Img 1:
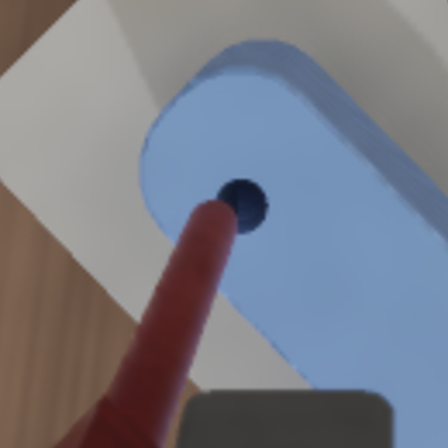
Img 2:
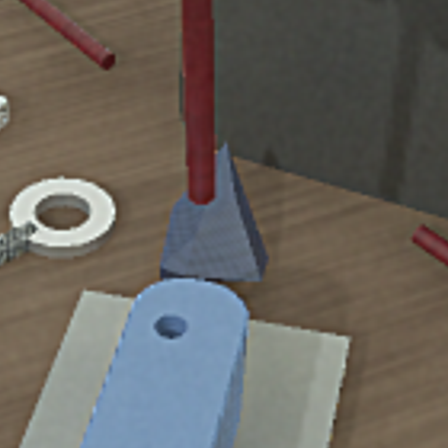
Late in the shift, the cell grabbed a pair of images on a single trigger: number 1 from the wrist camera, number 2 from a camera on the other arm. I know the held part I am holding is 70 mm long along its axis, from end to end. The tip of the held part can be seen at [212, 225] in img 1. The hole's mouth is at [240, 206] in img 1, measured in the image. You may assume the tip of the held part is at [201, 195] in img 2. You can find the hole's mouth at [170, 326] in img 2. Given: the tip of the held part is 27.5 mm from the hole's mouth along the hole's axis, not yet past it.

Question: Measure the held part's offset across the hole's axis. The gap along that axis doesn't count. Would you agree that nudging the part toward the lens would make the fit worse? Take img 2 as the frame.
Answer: No
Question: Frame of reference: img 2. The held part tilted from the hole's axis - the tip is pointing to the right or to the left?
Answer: Right
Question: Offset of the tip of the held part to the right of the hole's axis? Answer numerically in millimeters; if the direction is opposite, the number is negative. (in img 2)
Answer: 4.4
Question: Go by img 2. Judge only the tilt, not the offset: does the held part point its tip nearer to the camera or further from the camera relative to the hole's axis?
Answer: Further
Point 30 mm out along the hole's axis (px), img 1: [202, 292]
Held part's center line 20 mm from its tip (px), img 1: [177, 313]
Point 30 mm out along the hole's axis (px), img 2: [174, 191]
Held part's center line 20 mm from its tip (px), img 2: [199, 92]
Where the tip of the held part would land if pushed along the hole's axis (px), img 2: [196, 318]
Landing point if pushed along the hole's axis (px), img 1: [246, 159]
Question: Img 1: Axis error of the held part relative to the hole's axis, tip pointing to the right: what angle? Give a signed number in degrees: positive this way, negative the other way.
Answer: 0
